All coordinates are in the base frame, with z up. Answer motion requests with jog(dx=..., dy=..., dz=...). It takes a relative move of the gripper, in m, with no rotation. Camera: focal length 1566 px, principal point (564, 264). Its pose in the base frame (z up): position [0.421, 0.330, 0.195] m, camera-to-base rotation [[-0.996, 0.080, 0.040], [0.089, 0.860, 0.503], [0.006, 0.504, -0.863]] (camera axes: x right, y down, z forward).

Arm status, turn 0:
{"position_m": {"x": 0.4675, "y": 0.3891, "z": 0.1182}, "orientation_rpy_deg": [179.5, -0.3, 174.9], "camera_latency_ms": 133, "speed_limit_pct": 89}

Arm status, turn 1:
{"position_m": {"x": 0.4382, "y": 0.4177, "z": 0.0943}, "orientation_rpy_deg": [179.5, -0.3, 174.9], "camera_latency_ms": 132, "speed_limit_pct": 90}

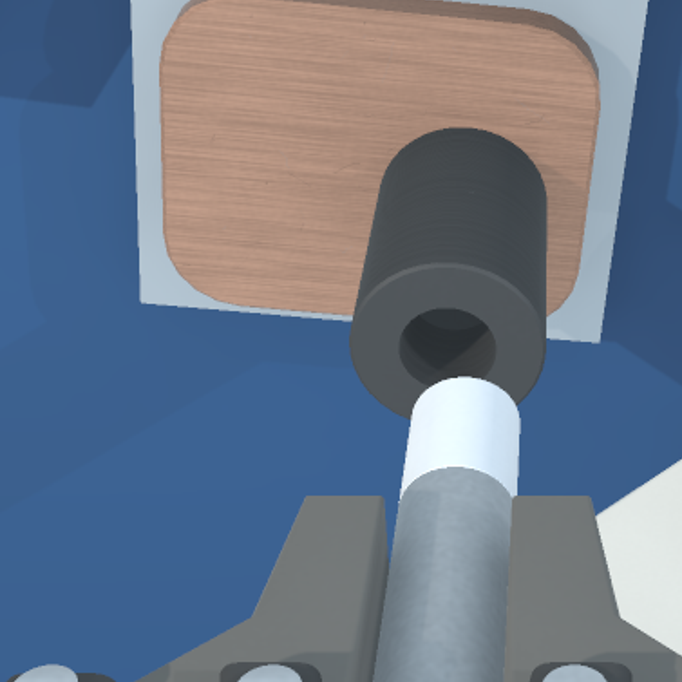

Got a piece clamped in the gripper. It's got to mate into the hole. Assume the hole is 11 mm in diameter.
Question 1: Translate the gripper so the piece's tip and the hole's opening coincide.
jog(dx=0.0041, dy=0.0072, dz=-0.0238)
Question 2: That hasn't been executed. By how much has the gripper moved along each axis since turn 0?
{"x": -0.0293, "y": 0.0286, "z": -0.0239}
